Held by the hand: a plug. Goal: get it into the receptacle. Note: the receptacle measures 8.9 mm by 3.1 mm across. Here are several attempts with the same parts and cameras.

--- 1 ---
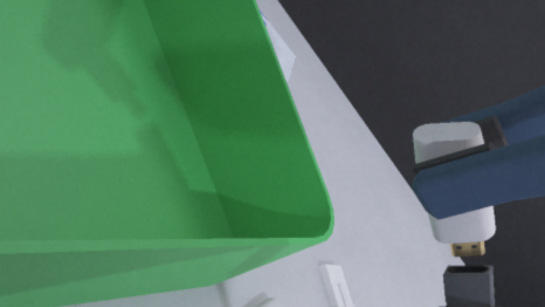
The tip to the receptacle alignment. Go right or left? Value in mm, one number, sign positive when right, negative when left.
-0.4

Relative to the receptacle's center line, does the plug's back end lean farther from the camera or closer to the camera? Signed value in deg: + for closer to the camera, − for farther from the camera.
21

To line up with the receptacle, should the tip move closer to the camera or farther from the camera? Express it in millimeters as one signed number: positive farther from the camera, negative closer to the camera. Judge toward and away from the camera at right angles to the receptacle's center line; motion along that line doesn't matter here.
-1.9

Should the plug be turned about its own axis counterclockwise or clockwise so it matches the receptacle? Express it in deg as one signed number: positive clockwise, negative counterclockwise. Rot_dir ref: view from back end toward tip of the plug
6

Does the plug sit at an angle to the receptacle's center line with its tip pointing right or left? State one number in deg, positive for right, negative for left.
4

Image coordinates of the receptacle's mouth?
(468, 269)

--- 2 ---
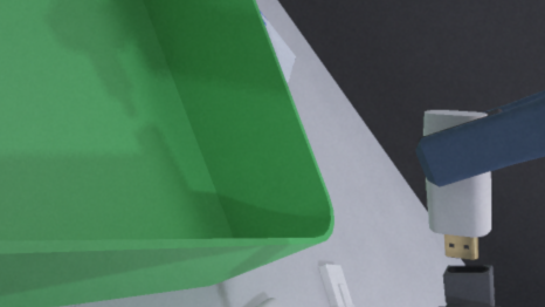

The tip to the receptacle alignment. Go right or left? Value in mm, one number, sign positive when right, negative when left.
1.4

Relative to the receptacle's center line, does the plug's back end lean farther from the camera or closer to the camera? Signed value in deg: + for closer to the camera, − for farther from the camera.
1

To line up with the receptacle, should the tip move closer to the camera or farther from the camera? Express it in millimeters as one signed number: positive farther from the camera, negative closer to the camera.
1.0

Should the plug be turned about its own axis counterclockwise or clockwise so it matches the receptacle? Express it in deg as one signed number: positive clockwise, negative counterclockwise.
-11

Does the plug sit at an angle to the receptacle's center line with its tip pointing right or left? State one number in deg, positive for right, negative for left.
-2

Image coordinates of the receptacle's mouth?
(468, 269)

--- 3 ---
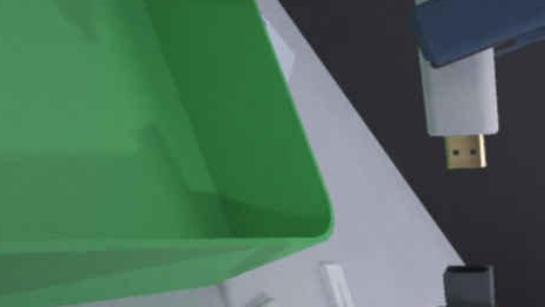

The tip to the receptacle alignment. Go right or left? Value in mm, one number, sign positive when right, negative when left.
-1.3

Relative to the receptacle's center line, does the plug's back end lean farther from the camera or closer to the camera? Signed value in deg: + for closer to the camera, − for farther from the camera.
-5

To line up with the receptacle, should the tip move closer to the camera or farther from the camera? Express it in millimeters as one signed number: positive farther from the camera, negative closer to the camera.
4.9

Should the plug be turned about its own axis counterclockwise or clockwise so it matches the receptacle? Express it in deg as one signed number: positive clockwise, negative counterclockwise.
0

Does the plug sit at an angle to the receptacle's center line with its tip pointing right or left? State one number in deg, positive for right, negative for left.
1

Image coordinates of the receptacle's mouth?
(468, 269)
